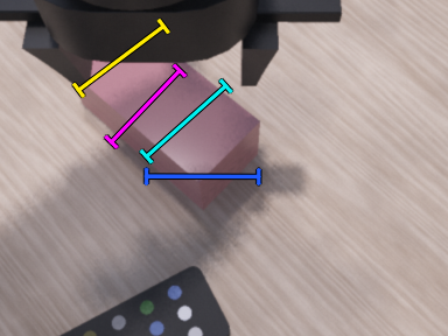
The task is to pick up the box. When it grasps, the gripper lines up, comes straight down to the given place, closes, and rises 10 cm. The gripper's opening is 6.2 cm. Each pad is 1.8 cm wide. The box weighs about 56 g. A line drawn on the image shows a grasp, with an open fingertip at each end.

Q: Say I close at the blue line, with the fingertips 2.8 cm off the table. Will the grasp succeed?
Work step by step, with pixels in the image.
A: Open fingertips: (146, 176) and (258, 176)
Way in: clear.
The fingers overlap it by 1.6 cm from their tips.
They meet a corner or a slope.
That's too steep for friction to hold.
Answer: No
